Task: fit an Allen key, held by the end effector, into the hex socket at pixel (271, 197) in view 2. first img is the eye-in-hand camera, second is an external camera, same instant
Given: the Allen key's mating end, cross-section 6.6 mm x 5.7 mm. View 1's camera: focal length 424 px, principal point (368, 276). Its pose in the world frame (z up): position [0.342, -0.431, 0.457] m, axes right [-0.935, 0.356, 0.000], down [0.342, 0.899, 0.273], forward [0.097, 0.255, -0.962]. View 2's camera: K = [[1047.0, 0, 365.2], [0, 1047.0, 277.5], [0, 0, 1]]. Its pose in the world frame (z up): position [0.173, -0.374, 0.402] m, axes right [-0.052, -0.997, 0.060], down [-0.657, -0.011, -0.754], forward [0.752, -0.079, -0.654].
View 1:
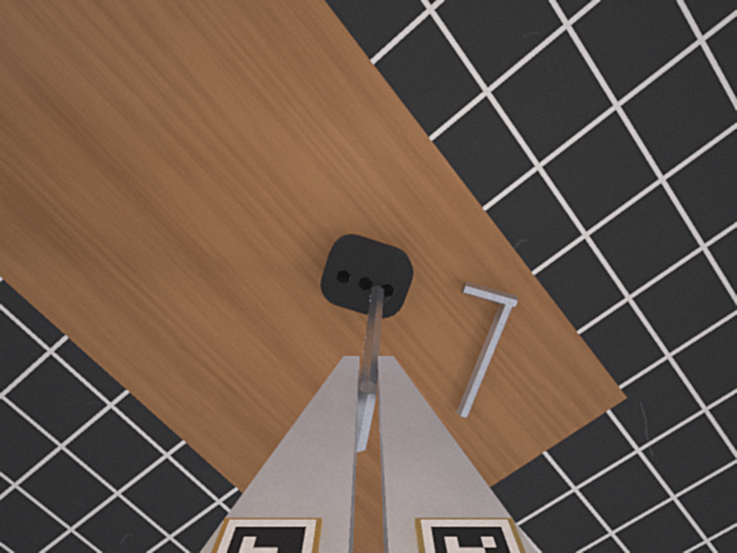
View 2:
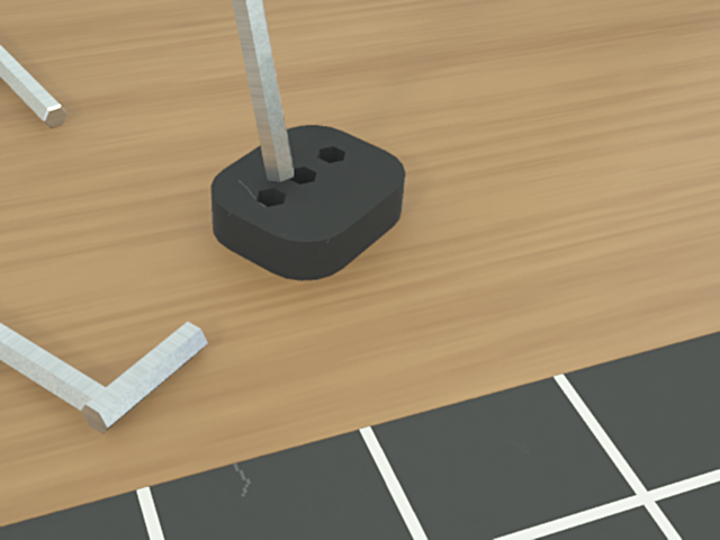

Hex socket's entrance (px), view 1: (387, 290)
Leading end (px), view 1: (377, 291)
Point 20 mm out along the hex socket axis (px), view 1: (389, 304)
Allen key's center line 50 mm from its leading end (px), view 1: (370, 360)
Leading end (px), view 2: (280, 176)
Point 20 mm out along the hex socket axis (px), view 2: (271, 118)
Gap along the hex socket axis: 2.6 mm
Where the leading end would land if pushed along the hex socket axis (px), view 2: (280, 186)
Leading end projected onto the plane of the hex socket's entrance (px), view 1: (377, 289)

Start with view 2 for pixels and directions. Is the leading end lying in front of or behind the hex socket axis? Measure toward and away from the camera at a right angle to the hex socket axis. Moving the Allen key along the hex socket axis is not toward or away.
Behind

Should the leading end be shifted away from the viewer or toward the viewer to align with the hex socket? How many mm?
Toward, 4.2 mm

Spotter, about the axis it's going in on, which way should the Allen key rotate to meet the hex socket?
Clockwise

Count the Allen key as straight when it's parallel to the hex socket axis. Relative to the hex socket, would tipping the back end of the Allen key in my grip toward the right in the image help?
Yes

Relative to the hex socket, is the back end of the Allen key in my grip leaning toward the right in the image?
No

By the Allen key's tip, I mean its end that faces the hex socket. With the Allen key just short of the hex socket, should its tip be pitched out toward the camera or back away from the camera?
Back away from the camera
